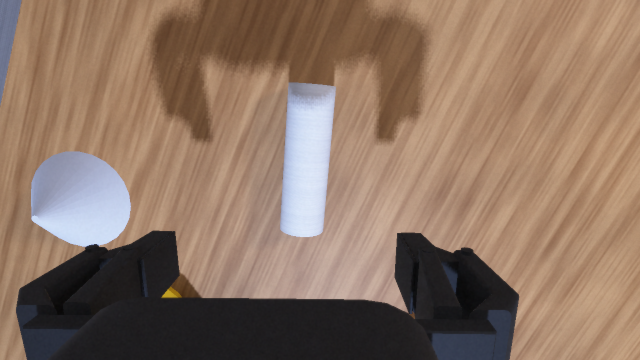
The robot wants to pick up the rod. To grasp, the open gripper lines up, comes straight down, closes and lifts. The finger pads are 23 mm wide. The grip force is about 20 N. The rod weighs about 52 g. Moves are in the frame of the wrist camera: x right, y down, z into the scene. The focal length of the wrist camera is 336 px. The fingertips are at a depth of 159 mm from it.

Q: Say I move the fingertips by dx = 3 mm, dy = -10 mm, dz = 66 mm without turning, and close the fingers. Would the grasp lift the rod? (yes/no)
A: yes

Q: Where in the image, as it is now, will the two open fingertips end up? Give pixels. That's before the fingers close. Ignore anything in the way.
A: (224, 216) and (378, 217)

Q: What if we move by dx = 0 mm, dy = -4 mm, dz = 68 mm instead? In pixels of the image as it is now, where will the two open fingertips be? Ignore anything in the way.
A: (220, 226) and (372, 227)

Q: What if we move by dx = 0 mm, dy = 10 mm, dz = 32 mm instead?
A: (201, 257) and (382, 259)
